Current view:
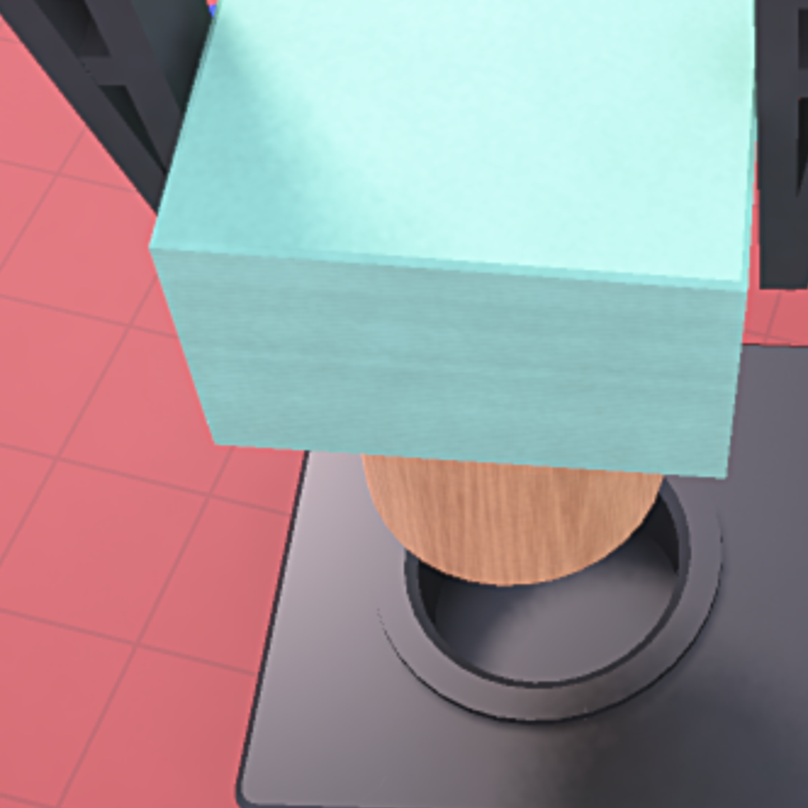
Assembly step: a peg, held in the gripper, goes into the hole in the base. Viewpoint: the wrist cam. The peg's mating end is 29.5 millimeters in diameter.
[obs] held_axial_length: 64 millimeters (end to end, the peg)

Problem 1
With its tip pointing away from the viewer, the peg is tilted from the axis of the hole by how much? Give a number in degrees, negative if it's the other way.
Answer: +1

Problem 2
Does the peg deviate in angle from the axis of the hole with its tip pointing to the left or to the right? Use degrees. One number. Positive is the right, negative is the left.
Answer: -3

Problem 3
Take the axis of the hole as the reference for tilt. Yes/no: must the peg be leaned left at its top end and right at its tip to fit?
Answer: yes

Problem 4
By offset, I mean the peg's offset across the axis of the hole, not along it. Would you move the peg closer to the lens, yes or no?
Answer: No

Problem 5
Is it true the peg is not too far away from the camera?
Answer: Yes

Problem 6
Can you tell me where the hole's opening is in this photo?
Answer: [548, 553]

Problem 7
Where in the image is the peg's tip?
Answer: [517, 456]

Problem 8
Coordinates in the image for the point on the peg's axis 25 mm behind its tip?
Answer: [508, 323]

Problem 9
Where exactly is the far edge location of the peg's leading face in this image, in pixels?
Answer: [498, 349]

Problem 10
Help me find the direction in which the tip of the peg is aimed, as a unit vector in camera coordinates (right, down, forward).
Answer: [-0.11, 0.58, 0.81]

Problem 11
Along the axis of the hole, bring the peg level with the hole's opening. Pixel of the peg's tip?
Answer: [542, 586]

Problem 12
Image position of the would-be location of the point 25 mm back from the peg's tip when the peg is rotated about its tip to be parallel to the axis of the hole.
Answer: [492, 322]

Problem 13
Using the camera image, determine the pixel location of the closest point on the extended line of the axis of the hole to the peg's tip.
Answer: [524, 420]

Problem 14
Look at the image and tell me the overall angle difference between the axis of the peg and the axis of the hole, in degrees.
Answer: 3
